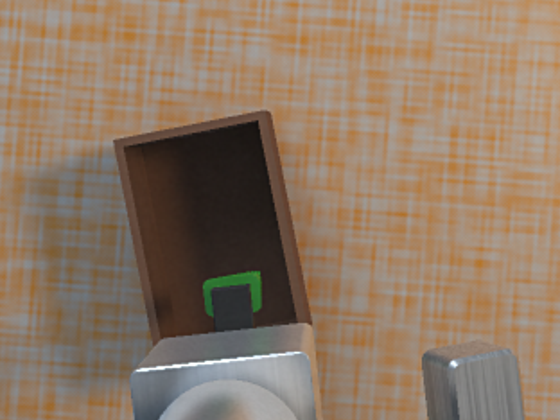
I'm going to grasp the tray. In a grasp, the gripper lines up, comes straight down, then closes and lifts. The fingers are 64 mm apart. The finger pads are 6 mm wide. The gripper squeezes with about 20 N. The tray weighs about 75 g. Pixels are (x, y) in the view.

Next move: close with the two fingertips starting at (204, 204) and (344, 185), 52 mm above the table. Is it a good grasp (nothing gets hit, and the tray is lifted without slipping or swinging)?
No.
